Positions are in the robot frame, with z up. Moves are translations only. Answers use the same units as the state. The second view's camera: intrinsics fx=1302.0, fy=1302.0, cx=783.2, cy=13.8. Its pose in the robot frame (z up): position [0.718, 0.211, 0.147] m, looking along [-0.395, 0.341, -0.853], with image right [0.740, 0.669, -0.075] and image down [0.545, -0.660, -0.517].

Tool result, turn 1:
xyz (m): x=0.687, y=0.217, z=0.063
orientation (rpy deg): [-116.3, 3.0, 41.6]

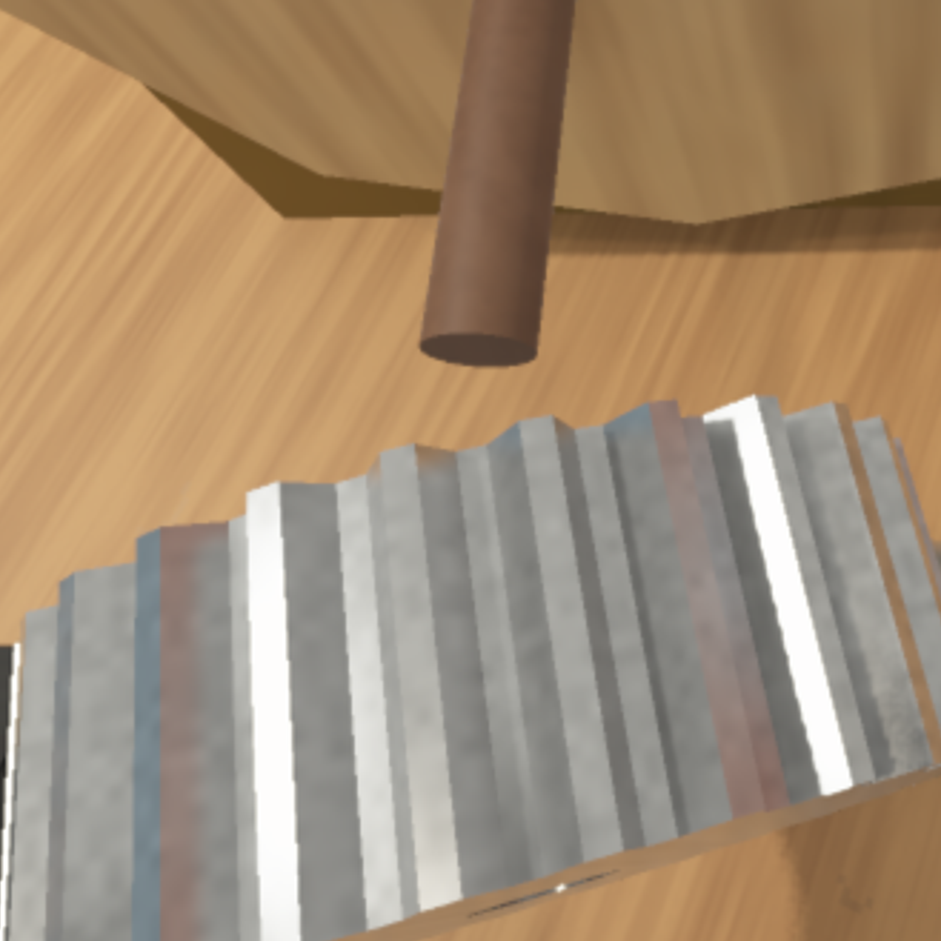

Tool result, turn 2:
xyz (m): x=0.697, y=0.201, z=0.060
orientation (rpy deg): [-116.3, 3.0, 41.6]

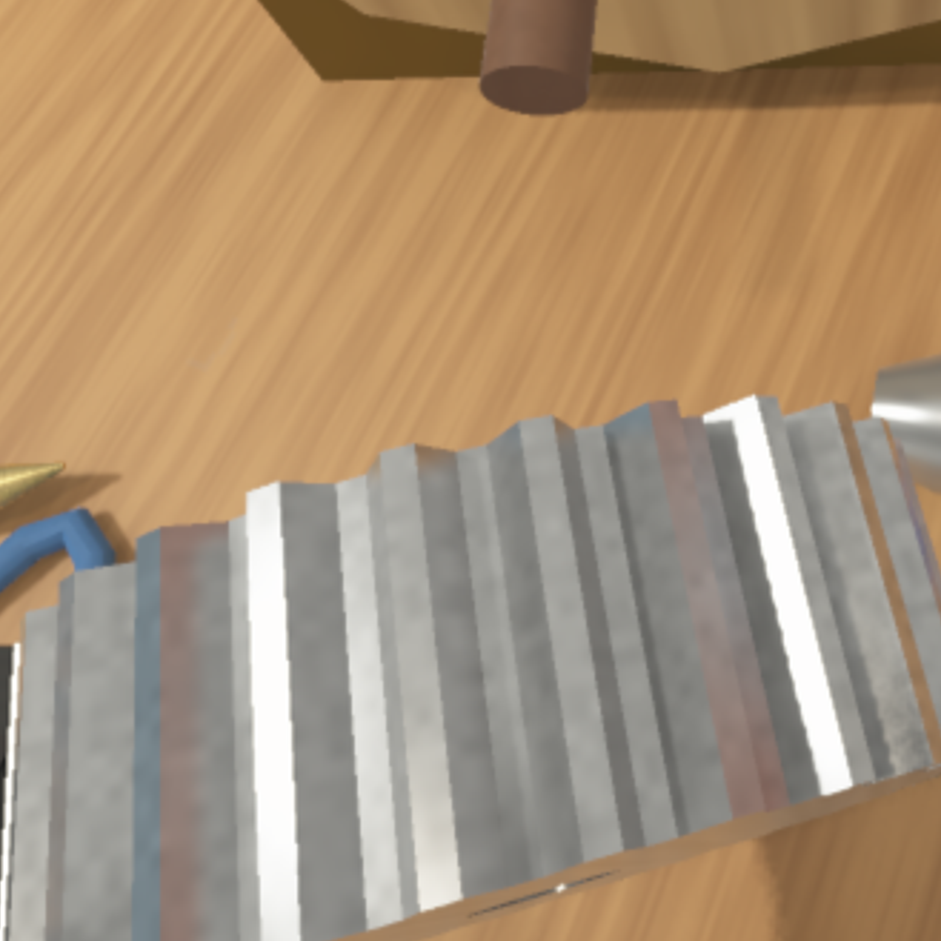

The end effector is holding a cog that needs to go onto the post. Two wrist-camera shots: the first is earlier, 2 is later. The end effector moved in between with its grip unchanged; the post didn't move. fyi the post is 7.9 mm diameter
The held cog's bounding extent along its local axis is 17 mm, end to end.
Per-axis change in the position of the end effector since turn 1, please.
x=0.010, y=-0.016, z=-0.003
